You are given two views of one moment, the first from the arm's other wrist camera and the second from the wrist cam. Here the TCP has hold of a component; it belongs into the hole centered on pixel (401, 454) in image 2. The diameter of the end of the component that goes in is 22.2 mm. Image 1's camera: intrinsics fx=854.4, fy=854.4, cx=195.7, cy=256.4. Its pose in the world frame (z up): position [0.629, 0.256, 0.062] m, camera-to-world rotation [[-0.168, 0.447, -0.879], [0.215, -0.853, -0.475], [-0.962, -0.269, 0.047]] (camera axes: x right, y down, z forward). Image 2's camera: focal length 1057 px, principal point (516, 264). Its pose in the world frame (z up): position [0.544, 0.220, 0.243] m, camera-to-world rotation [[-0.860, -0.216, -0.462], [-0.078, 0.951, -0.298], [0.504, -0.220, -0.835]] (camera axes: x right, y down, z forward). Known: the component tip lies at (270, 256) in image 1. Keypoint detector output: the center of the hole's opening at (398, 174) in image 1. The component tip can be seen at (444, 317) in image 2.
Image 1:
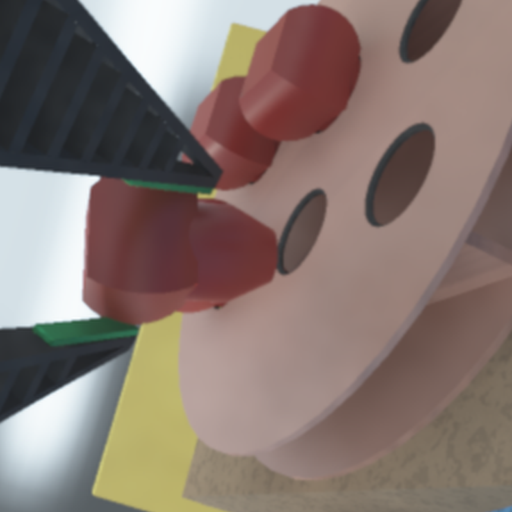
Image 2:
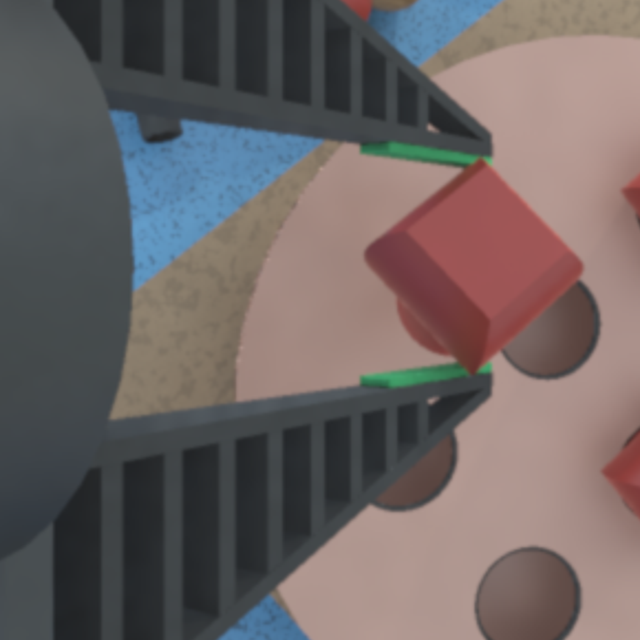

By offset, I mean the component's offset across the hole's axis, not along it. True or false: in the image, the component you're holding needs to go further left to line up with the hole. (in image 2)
True
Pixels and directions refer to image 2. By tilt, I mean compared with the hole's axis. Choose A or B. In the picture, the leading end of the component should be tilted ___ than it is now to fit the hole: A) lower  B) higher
B
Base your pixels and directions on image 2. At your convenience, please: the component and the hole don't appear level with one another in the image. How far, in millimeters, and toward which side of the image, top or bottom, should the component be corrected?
Toward the bottom, 29.8 mm
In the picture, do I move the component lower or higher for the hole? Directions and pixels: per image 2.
Move it lower in the picture.
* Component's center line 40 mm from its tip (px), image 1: (94, 245)
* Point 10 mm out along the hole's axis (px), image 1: (359, 155)
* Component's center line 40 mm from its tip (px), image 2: (486, 244)
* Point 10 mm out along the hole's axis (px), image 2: (409, 462)
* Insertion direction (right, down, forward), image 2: [-0.26, 0.00, 0.96]
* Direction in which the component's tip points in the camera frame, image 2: [-0.24, 0.35, 0.91]
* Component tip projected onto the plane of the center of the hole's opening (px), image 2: (431, 314)
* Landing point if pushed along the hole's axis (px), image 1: (322, 279)
